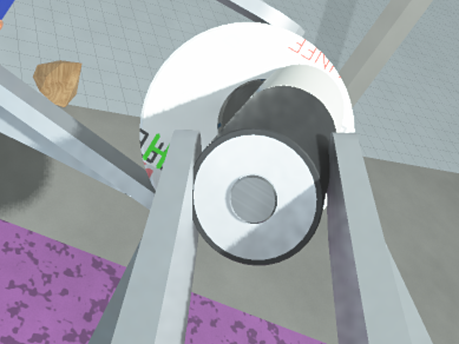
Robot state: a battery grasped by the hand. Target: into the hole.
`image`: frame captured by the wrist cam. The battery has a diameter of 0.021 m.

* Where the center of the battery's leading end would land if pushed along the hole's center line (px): (299, 107)
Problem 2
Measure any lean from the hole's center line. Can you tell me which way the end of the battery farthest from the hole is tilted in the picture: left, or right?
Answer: Left
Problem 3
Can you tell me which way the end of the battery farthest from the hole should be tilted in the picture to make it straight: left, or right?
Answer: Right
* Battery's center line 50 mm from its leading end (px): (272, 162)
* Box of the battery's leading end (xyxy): [257, 64, 343, 150]
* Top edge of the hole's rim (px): (263, 78)
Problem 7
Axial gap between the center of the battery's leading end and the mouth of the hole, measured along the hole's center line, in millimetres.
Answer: Hard to tell when looking along the axis: roughly 0 to 11 mm. A side view would help.
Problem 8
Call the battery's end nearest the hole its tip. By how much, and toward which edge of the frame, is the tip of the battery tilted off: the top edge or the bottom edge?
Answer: 10° toward the top edge
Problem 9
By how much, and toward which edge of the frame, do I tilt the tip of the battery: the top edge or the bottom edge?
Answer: 10° toward the bottom edge
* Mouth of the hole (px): (263, 125)
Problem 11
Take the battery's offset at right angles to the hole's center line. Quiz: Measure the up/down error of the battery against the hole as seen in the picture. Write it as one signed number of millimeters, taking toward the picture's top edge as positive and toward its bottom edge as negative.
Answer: +4.4 mm
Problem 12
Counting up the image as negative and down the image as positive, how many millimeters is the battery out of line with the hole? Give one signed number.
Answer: -4.4 mm
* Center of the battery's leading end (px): (300, 107)
